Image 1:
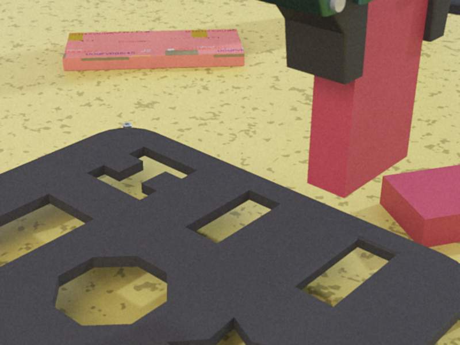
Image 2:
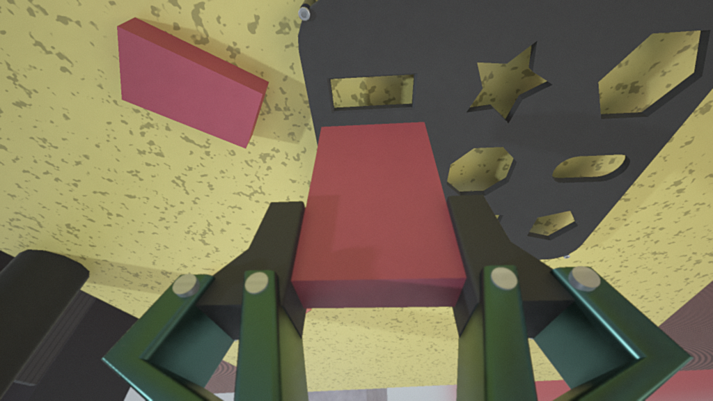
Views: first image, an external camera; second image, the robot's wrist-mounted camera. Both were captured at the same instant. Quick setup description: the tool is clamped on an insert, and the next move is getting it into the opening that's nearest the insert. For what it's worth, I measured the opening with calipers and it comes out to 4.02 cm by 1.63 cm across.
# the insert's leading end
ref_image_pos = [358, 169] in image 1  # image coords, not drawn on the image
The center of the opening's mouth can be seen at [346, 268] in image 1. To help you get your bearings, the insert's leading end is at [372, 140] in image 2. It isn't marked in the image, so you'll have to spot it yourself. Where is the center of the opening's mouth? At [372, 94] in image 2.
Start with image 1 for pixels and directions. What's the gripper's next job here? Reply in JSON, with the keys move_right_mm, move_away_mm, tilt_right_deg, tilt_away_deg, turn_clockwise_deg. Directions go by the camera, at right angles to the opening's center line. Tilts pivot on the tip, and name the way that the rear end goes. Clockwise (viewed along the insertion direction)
{"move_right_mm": -0.7, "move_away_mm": -0.2, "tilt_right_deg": 0, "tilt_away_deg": 0, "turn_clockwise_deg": 0}
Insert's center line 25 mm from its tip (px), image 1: [365, 100]
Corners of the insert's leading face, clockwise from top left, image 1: [306, 183], [371, 143], [407, 156], [344, 198]
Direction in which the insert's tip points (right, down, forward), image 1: [-0.01, 0.88, 0.48]
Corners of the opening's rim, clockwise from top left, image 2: [329, 80], [415, 75], [412, 108], [333, 112]
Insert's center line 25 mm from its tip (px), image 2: [374, 184]
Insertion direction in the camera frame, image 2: [0.02, -0.72, 0.69]
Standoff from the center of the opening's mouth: 40.3 mm
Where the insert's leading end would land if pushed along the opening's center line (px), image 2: [371, 93]
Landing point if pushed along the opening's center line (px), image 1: [348, 268]
